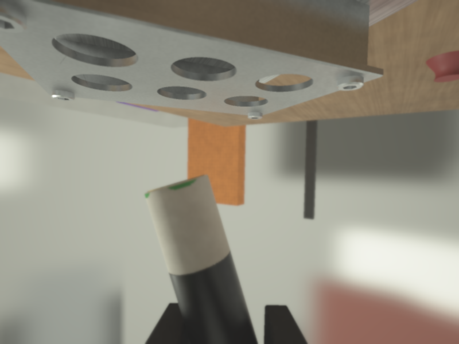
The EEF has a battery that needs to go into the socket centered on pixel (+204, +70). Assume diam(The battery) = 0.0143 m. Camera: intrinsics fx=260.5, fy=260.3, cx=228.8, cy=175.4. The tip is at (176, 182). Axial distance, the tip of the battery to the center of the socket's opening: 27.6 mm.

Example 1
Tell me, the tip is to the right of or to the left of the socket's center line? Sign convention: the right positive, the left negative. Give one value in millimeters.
-6

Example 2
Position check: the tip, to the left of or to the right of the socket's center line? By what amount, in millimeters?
6 mm left

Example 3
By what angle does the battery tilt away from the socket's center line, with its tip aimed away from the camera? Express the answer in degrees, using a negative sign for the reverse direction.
3.0

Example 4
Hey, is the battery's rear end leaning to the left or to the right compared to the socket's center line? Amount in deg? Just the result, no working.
17.3 degrees right

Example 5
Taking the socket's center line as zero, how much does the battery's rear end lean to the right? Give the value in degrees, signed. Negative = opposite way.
17.3

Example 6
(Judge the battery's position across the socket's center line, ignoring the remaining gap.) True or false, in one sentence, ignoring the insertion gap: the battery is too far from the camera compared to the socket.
False, it is not too far from the camera.
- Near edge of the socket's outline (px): (206, 57)
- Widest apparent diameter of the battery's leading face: 66 px
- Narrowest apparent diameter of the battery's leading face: 1 px
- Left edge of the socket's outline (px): (170, 68)
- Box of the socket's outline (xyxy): [170, 57, 236, 81]
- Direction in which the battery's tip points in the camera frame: [-0.28, -0.96, -0.03]
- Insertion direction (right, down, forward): [0.02, -1.00, -0.04]
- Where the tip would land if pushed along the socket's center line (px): (177, 55)
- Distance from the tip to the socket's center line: 10 mm
